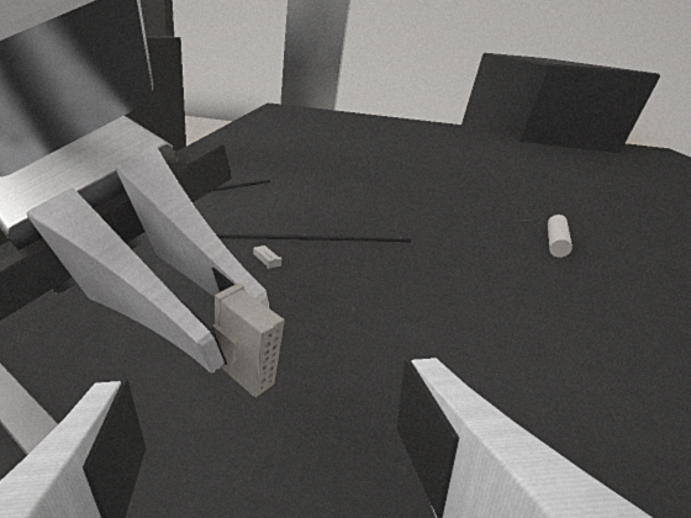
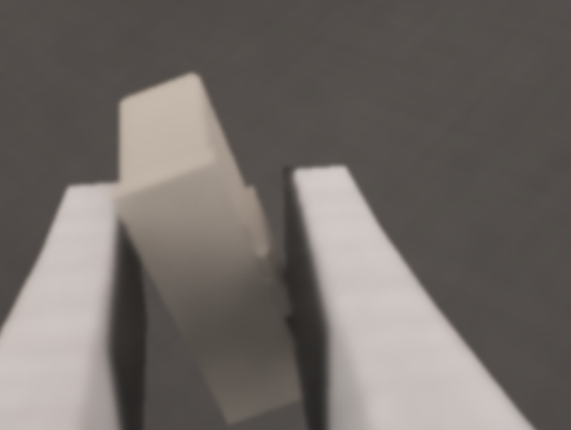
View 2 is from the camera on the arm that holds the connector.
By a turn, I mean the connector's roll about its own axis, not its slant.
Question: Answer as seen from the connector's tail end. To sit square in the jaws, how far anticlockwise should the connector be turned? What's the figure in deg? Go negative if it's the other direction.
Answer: -17

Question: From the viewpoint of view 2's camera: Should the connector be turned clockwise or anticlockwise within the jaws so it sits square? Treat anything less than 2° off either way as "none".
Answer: Clockwise

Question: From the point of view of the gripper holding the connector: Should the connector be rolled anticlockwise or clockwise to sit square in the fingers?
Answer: Clockwise

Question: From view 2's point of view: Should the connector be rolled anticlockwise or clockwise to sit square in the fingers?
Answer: Clockwise
